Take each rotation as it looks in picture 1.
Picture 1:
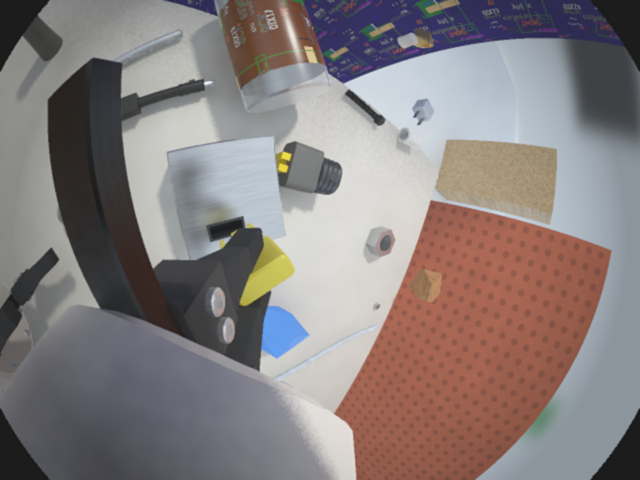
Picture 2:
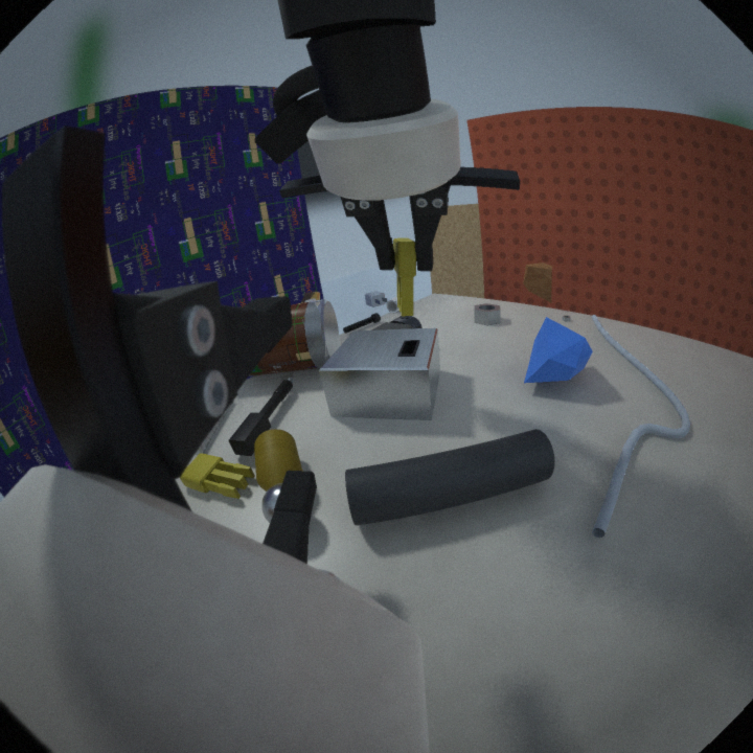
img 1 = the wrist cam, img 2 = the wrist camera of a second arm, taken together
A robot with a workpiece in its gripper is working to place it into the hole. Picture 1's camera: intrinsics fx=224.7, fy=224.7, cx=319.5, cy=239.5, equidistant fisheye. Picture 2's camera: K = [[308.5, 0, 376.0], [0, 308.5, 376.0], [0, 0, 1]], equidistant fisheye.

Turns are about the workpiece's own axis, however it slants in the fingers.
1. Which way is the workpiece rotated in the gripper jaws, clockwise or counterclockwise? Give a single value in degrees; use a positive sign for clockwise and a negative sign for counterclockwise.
-20
